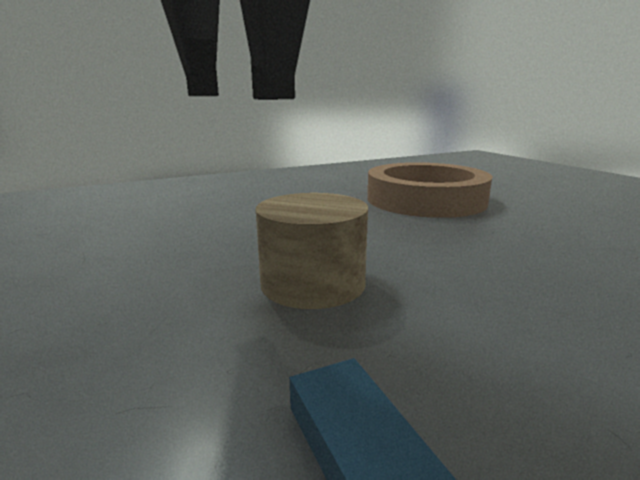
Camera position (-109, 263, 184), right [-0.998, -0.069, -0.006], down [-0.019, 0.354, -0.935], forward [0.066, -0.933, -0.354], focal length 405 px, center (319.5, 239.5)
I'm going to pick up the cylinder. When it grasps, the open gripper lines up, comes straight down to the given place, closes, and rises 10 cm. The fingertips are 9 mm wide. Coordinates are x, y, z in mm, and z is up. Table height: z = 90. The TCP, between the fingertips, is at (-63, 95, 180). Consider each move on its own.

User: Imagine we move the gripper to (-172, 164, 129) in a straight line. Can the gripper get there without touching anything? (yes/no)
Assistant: yes

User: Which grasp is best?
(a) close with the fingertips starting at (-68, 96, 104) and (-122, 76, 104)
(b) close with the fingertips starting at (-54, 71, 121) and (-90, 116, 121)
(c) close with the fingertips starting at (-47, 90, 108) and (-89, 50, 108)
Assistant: (a)

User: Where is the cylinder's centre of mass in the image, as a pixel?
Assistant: (312, 245)

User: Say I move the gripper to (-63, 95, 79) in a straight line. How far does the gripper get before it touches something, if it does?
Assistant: About 91 mm

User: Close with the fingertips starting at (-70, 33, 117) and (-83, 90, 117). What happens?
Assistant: A finger hits the cylinder on the way in.

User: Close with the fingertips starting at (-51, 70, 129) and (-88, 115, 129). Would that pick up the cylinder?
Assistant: No.

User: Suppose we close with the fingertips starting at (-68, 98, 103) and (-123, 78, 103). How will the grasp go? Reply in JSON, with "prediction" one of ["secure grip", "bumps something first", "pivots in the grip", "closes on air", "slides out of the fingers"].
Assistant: {"prediction": "secure grip"}

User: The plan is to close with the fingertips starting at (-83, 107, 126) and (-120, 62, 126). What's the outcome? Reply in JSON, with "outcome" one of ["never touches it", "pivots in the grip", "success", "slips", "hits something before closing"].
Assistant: {"outcome": "success"}

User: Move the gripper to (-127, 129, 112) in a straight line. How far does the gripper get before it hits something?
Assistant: About 73 mm
